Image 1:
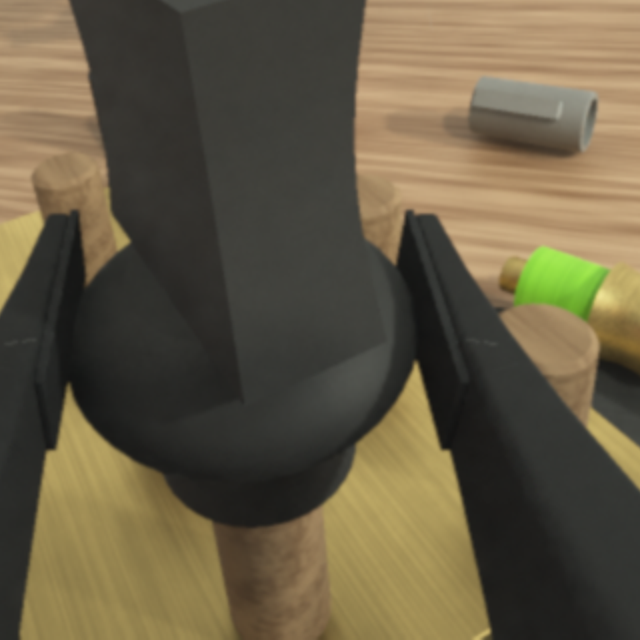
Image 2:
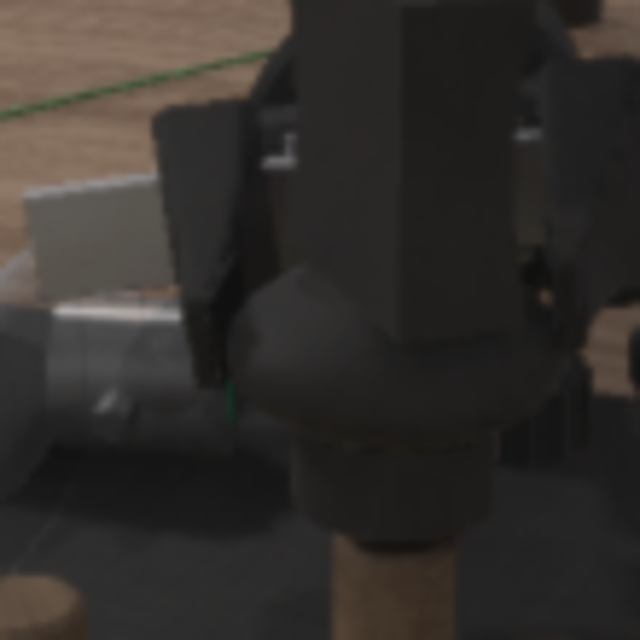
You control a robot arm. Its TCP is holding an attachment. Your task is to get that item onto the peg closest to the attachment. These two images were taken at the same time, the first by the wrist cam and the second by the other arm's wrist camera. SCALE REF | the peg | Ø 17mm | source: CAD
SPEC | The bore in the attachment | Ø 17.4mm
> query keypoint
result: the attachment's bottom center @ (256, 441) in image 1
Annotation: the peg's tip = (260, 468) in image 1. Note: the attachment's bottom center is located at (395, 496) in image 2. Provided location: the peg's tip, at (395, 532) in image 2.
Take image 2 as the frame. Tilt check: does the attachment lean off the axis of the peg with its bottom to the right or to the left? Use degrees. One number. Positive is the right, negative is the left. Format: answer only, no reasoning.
-0.5

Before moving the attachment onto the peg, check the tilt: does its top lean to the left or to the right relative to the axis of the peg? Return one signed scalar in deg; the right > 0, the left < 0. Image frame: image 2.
0.5

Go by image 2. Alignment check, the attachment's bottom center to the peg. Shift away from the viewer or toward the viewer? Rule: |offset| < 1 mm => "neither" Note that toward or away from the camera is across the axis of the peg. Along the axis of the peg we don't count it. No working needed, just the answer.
neither

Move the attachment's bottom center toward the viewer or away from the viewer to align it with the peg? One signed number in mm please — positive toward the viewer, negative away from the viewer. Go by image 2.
0
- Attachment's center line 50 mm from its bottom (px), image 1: (208, 137)
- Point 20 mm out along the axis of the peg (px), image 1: (245, 368)
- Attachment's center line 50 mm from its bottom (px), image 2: (399, 143)
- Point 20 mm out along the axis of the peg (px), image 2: (395, 399)
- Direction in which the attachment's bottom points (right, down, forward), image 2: [-0.01, 0.88, 0.48]
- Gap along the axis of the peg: 6 mm
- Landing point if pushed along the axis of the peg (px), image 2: (394, 532)
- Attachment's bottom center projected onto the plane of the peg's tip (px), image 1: (260, 467)
